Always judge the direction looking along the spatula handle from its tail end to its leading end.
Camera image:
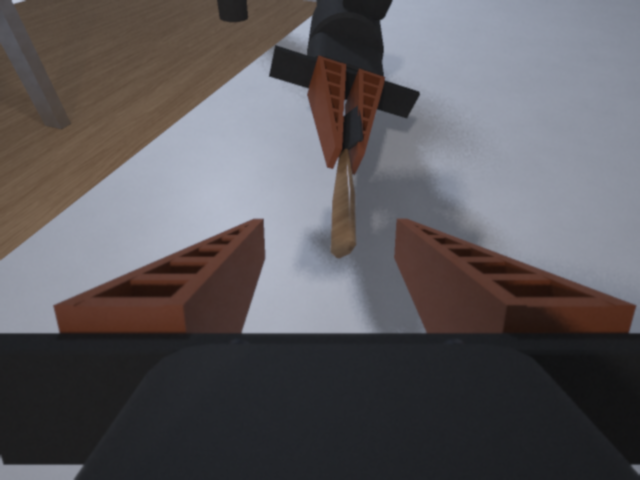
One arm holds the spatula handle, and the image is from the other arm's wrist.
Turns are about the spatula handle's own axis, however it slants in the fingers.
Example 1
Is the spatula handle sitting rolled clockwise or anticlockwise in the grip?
anticlockwise
